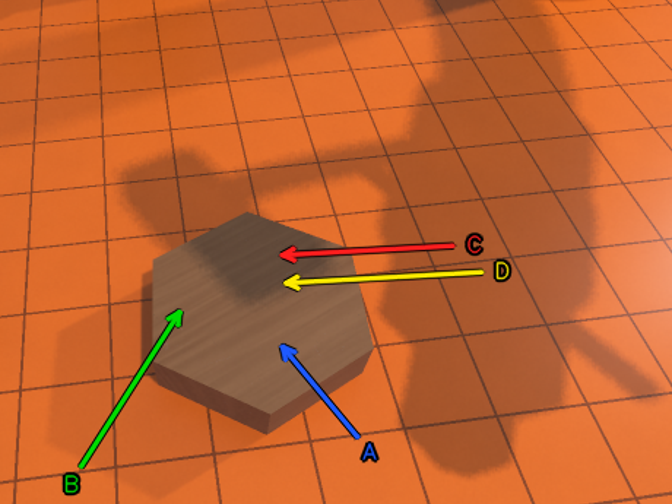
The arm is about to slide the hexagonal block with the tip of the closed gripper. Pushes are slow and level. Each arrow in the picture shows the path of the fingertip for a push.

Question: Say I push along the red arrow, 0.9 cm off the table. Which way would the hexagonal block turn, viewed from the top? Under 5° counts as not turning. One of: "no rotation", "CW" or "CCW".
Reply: CCW
